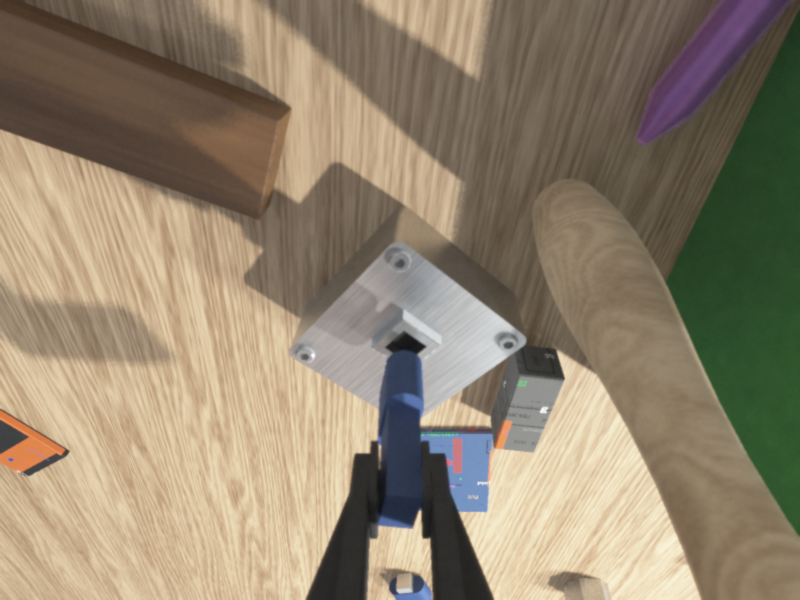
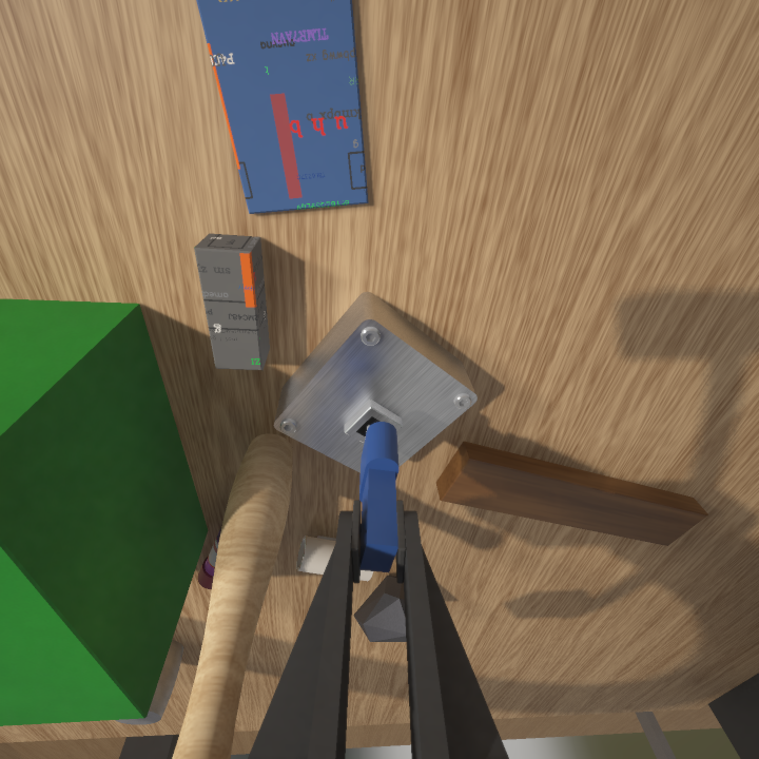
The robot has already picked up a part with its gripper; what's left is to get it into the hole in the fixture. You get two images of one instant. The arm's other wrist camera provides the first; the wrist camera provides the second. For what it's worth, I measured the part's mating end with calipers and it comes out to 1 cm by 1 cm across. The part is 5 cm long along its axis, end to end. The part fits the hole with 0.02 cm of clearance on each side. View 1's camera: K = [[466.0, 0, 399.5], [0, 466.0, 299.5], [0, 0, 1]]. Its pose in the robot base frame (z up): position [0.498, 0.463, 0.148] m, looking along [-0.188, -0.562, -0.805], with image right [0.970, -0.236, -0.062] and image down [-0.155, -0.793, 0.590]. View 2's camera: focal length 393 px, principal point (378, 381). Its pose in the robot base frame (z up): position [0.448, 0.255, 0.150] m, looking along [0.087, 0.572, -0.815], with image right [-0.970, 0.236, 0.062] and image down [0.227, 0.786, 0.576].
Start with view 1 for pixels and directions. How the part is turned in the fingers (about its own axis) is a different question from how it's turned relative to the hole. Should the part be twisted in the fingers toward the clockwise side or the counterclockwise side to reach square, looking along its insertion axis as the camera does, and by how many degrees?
the counterclockwise side, 10 degrees
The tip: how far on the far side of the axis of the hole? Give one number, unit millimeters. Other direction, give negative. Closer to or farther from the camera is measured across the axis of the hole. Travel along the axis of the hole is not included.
+3.0
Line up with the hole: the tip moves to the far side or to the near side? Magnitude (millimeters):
near side, 3.0 mm
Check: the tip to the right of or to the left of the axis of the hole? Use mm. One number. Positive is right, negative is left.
-1.4
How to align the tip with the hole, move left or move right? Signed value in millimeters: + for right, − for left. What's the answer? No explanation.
+1.4
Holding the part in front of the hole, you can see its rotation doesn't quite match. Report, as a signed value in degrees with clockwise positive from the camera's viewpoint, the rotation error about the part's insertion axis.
-30 degrees
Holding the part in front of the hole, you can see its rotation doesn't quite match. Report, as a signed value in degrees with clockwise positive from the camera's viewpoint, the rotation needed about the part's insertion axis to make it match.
+30 degrees
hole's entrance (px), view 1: (405, 347)
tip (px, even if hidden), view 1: (399, 367)
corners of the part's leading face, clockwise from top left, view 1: (388, 354), (416, 358), (411, 378), (383, 375)
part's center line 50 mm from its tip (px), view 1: (399, 510)
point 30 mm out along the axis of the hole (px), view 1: (400, 417)
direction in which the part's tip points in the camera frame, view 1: [0.00, -0.58, 0.81]
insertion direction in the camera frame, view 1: [0.06, -0.59, 0.81]
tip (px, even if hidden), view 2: (378, 435)
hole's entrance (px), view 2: (373, 429)
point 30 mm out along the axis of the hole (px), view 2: (378, 488)
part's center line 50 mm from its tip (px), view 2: (378, 557)
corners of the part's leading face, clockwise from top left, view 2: (368, 425), (392, 428), (388, 445), (364, 443)
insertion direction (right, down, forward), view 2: [-0.06, -0.58, 0.82]
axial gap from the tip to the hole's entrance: 6.7 mm
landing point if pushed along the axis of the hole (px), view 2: (377, 424)
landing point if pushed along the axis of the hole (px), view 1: (401, 353)
